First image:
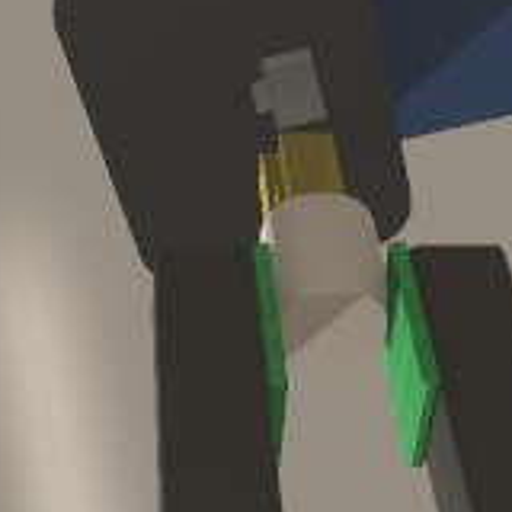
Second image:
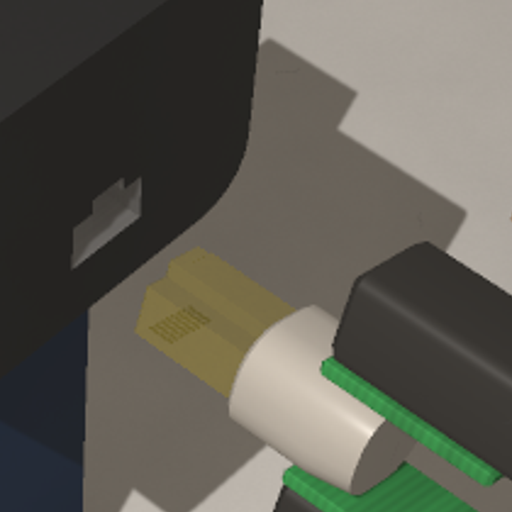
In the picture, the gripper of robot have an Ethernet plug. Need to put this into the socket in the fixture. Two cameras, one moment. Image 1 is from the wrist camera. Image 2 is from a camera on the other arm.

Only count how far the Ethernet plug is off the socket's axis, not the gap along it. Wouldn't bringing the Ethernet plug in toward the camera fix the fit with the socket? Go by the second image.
No
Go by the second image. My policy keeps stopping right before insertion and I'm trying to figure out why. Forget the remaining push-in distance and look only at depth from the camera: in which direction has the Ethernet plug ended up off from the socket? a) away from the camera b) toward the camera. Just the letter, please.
b
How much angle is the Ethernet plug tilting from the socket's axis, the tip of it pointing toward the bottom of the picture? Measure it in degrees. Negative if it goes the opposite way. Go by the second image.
0
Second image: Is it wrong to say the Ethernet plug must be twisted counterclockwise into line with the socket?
No
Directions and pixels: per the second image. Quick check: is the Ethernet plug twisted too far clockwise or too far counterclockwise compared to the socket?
clockwise
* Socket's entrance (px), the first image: (293, 89)
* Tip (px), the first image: (302, 167)
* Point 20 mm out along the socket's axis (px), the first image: (309, 178)
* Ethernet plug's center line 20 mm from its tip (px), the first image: (320, 268)
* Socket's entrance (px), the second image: (107, 222)
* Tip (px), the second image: (172, 291)
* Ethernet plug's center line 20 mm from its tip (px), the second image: (307, 384)
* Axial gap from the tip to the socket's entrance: 13.1 mm
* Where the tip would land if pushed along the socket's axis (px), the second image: (87, 233)
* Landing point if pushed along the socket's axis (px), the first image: (292, 110)
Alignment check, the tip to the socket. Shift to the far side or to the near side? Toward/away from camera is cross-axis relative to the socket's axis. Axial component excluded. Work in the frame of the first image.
Near side
